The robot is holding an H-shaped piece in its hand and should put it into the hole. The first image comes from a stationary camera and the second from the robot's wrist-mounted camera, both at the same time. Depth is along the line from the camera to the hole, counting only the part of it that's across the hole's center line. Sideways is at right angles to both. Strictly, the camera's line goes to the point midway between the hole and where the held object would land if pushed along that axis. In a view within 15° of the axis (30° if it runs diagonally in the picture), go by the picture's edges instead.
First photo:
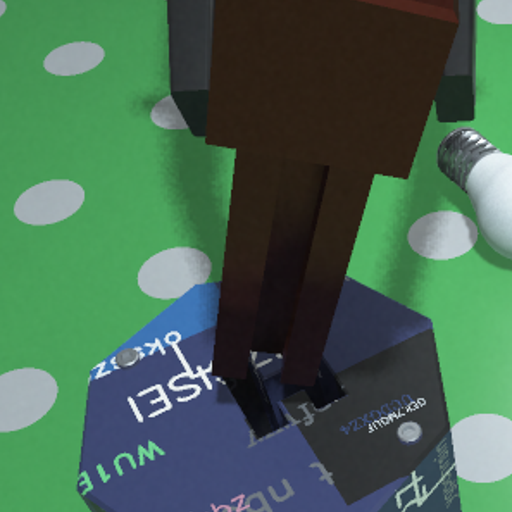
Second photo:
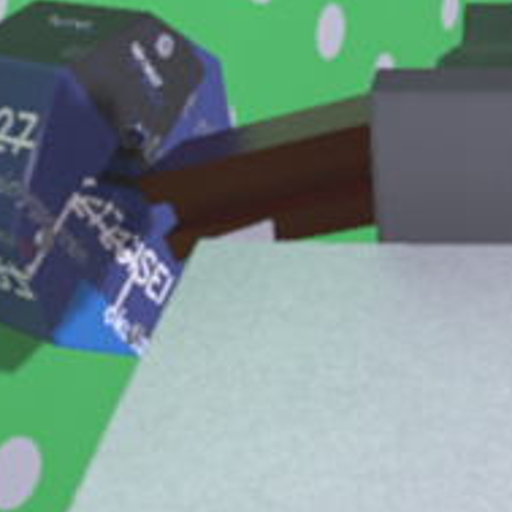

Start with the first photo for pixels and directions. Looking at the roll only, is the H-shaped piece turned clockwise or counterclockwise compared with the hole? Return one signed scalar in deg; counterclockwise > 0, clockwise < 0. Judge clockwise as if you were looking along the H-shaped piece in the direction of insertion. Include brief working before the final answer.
Across its tip, its midline runs from [218, 334] to [313, 345]
Matched to the hole, that would run from [222, 354] to [309, 326]
So it's rolled about 29° clockwise
Answer: -29

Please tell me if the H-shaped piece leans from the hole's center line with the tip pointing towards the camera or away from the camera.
Away

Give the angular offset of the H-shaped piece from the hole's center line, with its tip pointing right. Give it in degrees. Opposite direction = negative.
-15
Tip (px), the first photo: [266, 340]
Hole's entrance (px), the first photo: [282, 383]
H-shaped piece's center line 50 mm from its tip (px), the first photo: [295, 188]
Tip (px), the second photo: [176, 200]
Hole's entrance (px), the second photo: [132, 185]
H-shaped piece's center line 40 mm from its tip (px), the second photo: [332, 165]
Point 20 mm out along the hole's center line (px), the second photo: [201, 201]
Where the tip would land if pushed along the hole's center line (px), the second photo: [130, 189]
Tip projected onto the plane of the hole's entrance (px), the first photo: [280, 379]

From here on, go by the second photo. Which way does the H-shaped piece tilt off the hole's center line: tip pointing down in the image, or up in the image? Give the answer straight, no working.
Down

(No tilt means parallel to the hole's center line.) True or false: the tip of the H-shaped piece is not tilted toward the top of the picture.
True
